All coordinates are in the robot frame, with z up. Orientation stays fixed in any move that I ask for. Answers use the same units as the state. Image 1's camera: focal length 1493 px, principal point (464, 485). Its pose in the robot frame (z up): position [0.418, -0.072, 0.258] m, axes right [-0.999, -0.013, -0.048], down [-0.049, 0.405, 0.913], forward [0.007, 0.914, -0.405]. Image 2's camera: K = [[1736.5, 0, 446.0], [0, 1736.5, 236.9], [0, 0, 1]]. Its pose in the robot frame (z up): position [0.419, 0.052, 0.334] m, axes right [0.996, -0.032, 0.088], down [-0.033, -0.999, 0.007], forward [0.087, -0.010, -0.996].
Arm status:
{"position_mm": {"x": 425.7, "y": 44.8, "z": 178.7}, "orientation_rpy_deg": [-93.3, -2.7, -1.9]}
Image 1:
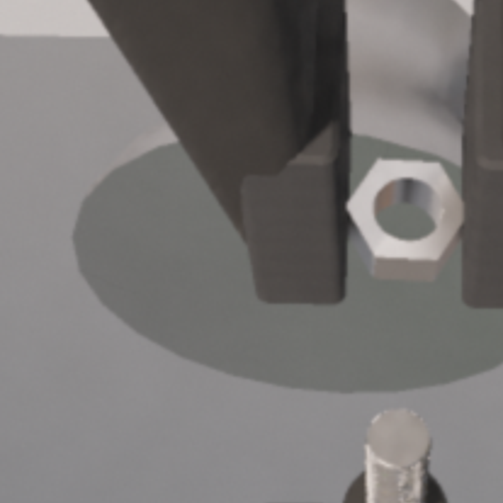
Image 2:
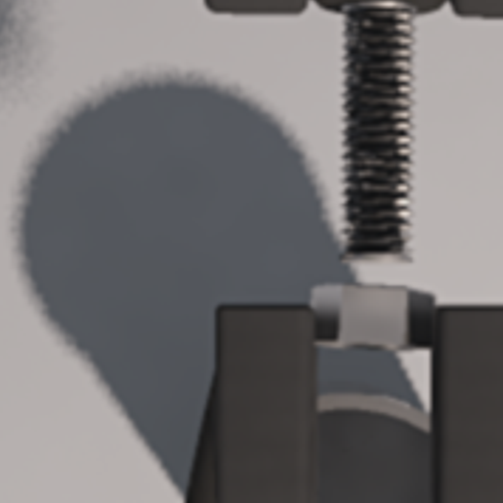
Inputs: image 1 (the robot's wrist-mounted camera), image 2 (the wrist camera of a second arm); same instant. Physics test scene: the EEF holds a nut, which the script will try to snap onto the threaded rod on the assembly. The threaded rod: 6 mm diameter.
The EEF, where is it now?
{"x": 425.7, "y": 44.8, "z": 178.7}
